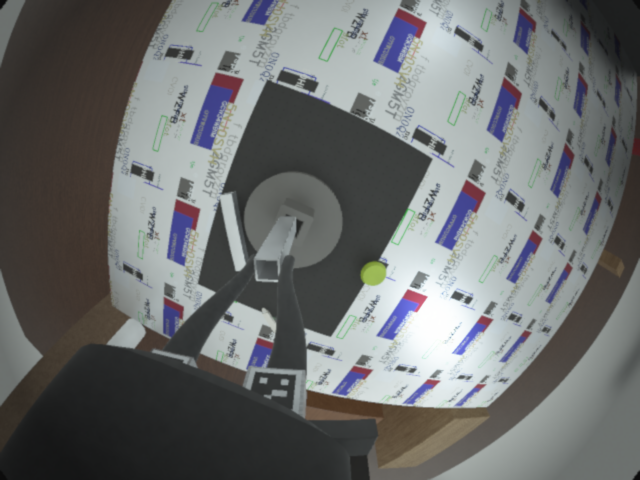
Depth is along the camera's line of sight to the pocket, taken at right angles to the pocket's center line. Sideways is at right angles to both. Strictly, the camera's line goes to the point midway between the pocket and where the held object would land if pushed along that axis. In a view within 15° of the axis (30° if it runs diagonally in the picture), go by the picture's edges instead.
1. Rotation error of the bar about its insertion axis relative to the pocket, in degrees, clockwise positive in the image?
-23
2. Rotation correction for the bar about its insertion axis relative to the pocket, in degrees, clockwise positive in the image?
+23
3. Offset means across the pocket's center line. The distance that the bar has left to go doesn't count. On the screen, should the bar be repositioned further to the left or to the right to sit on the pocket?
It should be repositioned further to the right.
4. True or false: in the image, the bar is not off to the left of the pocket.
False
